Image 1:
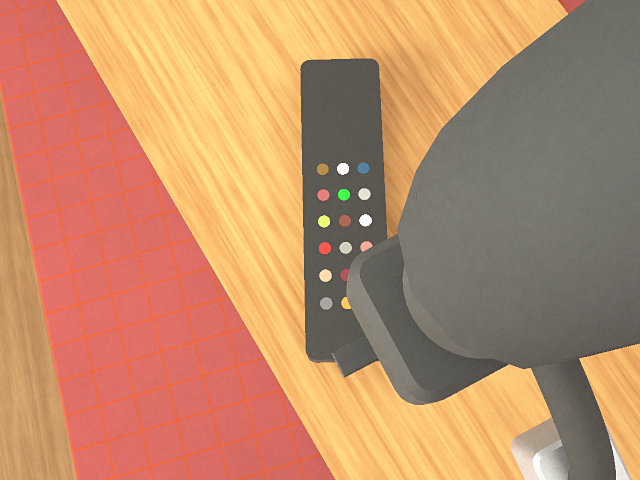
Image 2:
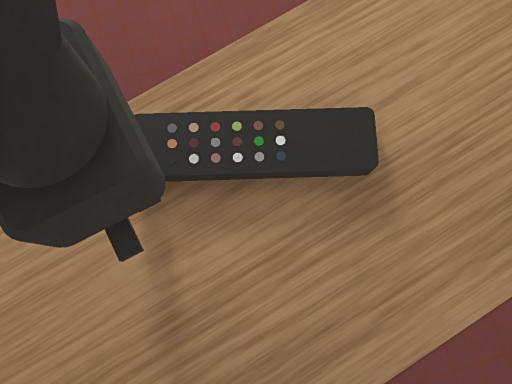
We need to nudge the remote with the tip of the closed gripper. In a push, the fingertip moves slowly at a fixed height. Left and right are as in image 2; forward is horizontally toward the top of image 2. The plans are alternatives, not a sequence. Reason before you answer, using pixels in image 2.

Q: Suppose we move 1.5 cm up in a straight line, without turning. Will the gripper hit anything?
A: Path of the gripper's tip: (147, 200) to (142, 196)
Height above the table: 0.8 cm to 2.3 cm
Nothing is in the way.
Answer: No

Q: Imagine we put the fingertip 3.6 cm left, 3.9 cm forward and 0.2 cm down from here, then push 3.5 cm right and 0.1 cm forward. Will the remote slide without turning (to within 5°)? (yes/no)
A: Center of mass: (253, 145)
Path: (104, 151) to (149, 149)
The line of the push goes through the center of mass.
That leaves almost no lever to turn it.
Answer: yes

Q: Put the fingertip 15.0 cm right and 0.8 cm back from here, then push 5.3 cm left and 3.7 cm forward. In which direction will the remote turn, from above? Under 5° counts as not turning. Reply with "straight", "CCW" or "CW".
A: Center of mass: (253, 145)
Path: (349, 210) to (277, 163)
The line of the push goes through the center of mass.
The fingertip meets that side 53° from head-on, so it slides along it, and the force ends up right of the center of mass.
That turns it counterclockwise.
Answer: CCW

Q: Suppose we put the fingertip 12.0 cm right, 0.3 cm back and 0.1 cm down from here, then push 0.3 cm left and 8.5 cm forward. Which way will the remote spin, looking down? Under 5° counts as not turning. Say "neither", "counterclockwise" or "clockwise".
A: Center of mass: (253, 145)
Path: (307, 205) to (301, 98)
Looking along the push, its line passes 3.9 cm right of the center of mass.
Pushing on the right turns it counterclockwise.
Answer: counterclockwise

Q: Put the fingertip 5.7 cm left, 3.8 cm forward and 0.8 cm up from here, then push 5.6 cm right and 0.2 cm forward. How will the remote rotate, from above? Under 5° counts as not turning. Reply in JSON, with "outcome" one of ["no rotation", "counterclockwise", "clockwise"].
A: Center of mass: (253, 145)
Path: (70, 148) to (145, 146)
The line of the push goes through the center of mass.
That leaves almost no lever to turn it.
Answer: {"outcome": "no rotation"}

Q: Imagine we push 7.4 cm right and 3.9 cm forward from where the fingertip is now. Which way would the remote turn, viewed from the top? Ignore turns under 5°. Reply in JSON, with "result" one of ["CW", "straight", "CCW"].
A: Center of mass: (253, 145)
Path: (147, 200) to (246, 150)
The line of the push goes through the center of mass.
The fingertip meets that side 64° from head-on, so it slides along it, and the force ends up left of the center of mass.
That turns it clockwise.
Answer: {"result": "CW"}
